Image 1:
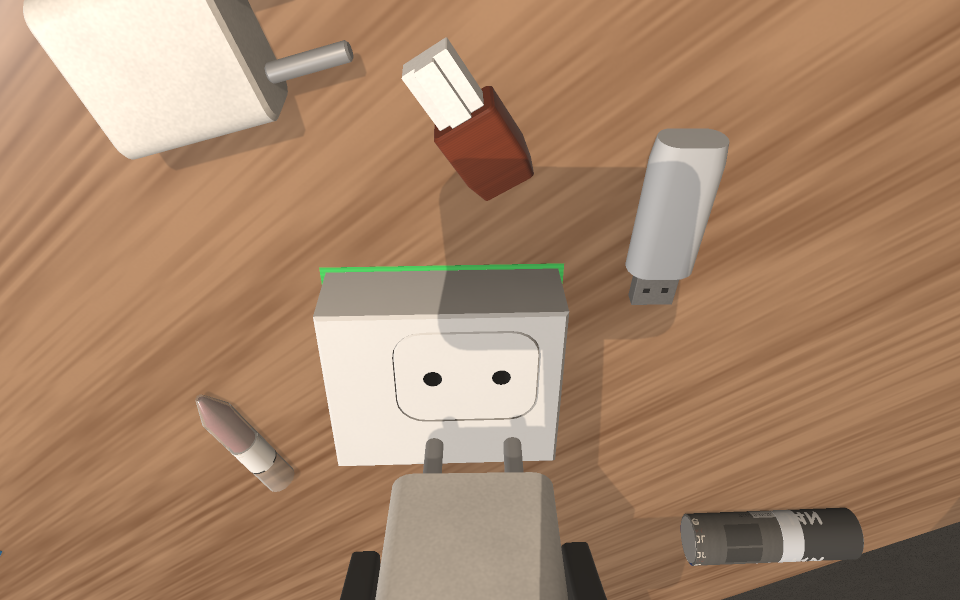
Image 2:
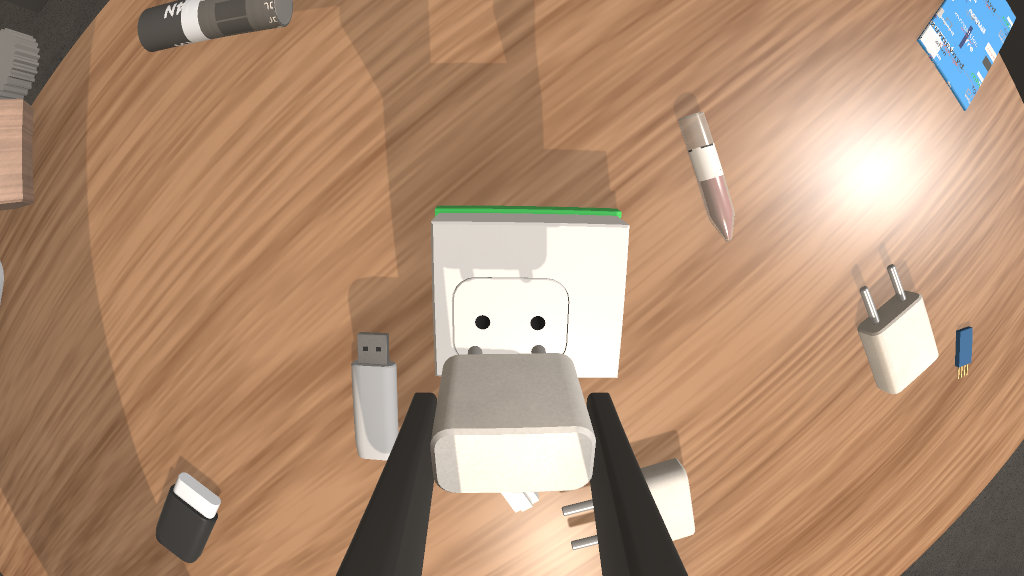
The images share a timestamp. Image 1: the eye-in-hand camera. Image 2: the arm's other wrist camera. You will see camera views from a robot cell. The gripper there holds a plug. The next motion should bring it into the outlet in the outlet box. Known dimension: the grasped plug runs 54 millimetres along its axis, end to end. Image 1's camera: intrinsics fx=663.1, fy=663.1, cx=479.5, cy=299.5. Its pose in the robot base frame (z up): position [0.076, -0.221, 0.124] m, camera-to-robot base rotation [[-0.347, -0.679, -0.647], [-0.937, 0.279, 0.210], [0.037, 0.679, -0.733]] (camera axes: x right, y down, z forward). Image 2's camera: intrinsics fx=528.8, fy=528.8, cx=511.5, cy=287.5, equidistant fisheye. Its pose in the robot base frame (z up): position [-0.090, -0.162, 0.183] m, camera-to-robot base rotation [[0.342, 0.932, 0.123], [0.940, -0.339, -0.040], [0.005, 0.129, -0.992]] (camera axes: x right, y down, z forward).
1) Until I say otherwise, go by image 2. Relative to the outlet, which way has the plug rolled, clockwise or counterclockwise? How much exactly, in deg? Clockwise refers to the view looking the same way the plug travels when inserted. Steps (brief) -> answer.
Across its tip, its midline runs from [468, 351] to [545, 350]
Matched to the outlet, that would run from [468, 351] to [545, 351]
So it's rolled about 1° counterclockwise
Final answer: counterclockwise, 1°
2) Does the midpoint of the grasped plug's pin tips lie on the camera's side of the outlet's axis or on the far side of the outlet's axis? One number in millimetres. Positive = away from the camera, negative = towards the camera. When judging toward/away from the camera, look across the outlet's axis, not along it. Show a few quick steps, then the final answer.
Image 2: tip at [506, 351], outlet at [510, 322]
Image 1: tip at [473, 442], outlet at [467, 378]
Let g be the gap along the axis, d the offset away from image 2's camera, and s the offset to the right in image 2
s ≈ -1.0 mm
In image 2 it looks 8.6 mm out along the axis: 0.34 g + 0.94 d + 0.01 s = 8.6
In image 1 it looks 15.8 mm out along the axis: 0.66 g - 0.75 d - 0.01 s = 15.8
Solving: g = 24.3 mm, d = 0.4 mm
Final answer: +0.4
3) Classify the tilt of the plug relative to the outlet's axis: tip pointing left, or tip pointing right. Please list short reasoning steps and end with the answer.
Tip at [506, 351]
50 mm back along its center line: [513, 454]
If it were straight, that would be at [505, 440]
The difference has a component of 8.0 px right
At about 4.63 px/mm, that's 8.0 / 4.63 = 1.7 mm
Its back end leans asin(1.7 / 50) = 2° that way, so its tip points left
Final answer: left
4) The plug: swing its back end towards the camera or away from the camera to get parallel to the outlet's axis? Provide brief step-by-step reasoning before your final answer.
If it were straight, the plug would be seen about 23° from end-on
It's seen about 27° from end-on
Its back end leans 27 - 23 = 4° away from the camera, so its tip points towards the camera
Final answer: towards
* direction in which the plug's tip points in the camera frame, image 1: [0.00, -0.50, 0.87]
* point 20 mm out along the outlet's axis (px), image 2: [510, 344]
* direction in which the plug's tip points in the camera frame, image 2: [-0.04, -0.35, 0.94]
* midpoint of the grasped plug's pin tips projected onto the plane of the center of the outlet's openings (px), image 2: [507, 323]
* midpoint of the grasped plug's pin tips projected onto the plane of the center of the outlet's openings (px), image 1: [470, 377]
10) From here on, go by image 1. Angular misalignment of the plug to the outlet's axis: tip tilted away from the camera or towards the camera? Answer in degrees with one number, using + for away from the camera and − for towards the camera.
+4
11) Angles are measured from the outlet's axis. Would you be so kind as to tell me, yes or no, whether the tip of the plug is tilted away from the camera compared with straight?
Yes
